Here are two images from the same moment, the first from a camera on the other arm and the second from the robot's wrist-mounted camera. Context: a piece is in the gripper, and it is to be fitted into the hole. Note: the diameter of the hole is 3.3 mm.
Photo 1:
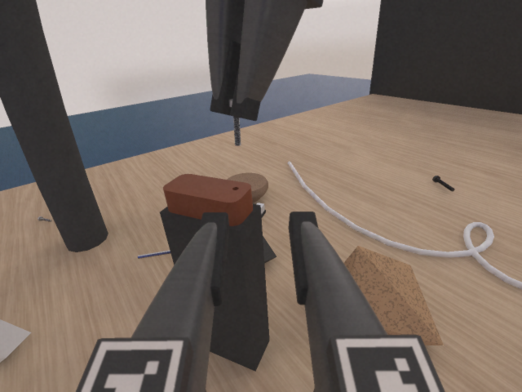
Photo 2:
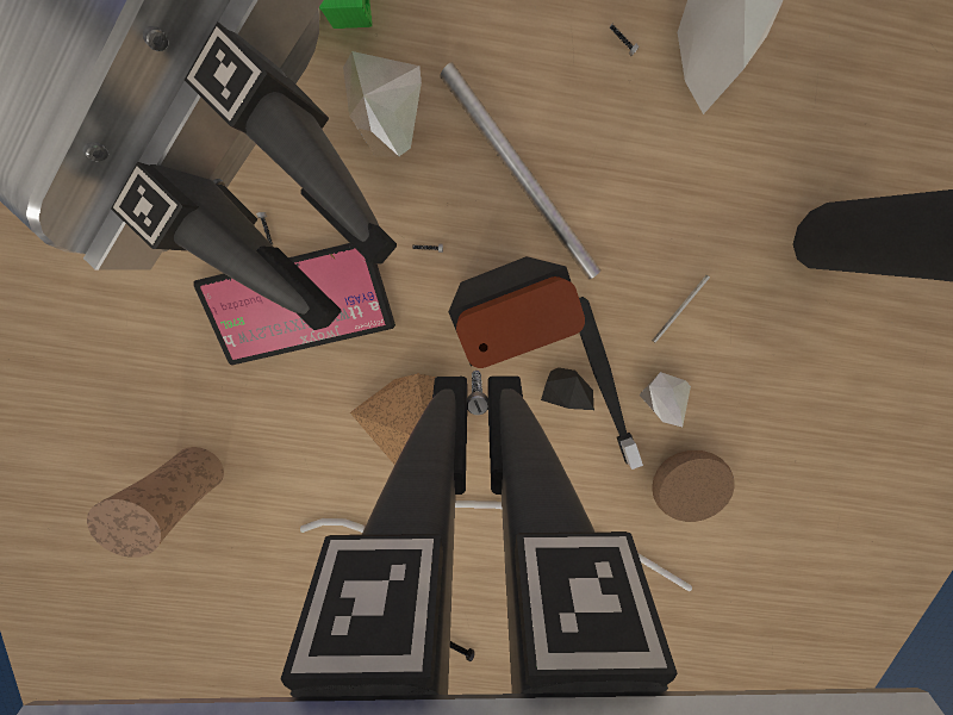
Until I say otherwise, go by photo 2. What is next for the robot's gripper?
Swing the piece's tail end 4 degrees to the near side, pivoting on its tip. Move the piece 2.7 mm right and 2.1 mm to the near side. Then push it straight in.
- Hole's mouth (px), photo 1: [235, 188]
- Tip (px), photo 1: [237, 145]
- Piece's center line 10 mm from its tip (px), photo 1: [236, 123]
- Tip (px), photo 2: [476, 374]
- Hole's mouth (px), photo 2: [483, 347]
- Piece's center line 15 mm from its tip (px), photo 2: [477, 396]
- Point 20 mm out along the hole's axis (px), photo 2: [484, 364]
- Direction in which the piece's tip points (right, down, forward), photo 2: [-0.03, -0.36, 0.93]
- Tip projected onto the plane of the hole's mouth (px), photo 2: [476, 353]
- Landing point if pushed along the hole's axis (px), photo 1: [242, 188]
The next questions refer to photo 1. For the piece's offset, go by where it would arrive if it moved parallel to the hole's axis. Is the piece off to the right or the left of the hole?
It's off to the right.
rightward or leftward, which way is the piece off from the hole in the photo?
rightward
